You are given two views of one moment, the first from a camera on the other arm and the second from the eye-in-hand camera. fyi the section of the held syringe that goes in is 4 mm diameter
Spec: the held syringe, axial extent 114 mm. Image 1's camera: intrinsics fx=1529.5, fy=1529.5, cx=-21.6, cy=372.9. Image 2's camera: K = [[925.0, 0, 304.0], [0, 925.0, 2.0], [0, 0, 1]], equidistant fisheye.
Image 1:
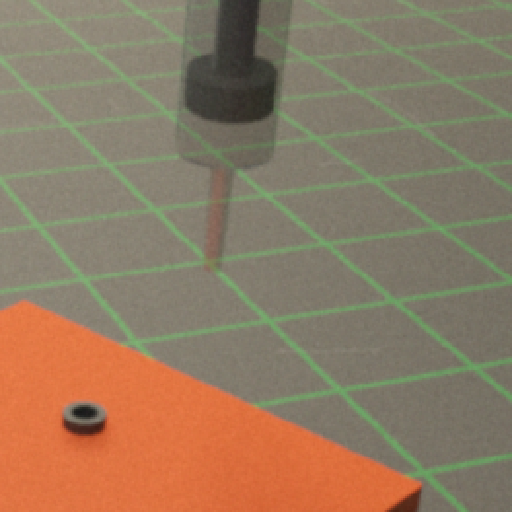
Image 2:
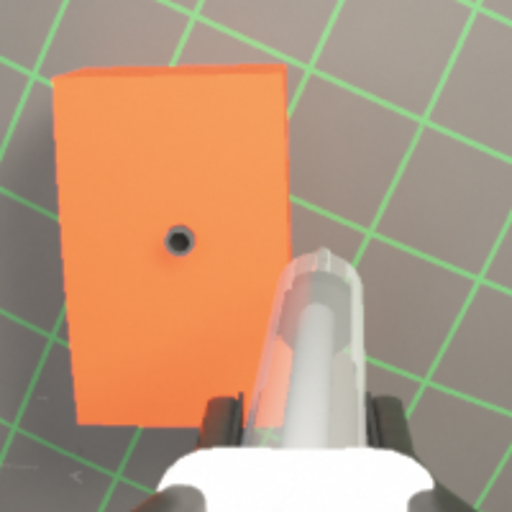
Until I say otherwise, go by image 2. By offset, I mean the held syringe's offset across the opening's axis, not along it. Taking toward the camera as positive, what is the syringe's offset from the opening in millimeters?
9.0 mm
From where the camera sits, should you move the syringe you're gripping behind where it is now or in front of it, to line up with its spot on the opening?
Behind
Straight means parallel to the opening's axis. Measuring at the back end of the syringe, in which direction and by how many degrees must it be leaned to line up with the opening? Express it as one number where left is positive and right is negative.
-2.0°
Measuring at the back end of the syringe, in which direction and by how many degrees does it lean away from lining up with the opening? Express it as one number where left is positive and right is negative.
+2.0°
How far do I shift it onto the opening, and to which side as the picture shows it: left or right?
31.8 mm to the left
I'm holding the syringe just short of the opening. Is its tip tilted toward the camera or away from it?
Toward the camera.
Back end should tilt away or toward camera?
toward
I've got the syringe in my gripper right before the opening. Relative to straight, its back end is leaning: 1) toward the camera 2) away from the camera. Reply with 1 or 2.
2
